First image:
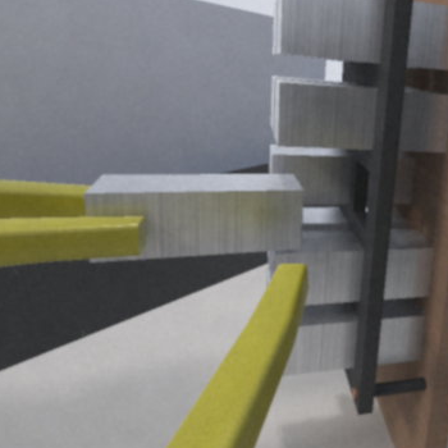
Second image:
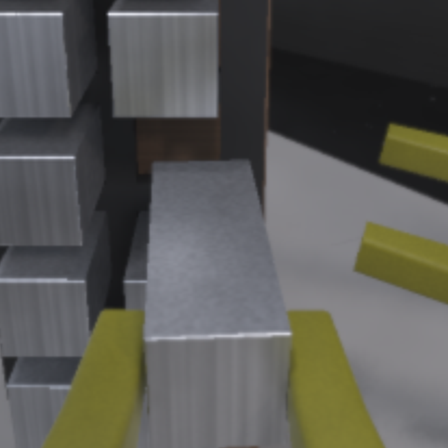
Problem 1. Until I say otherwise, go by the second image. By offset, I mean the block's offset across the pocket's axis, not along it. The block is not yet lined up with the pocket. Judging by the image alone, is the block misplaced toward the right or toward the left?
Toward the right
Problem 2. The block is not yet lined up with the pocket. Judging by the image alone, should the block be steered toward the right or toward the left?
Toward the left
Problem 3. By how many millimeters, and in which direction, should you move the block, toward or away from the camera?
3.4 mm toward the camera
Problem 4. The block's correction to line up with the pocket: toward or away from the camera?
Toward
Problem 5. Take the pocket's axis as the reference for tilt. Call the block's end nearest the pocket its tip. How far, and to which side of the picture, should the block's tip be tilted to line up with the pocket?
4° to the right
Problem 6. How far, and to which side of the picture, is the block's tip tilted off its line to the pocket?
4° to the left
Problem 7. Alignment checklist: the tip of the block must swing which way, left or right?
right
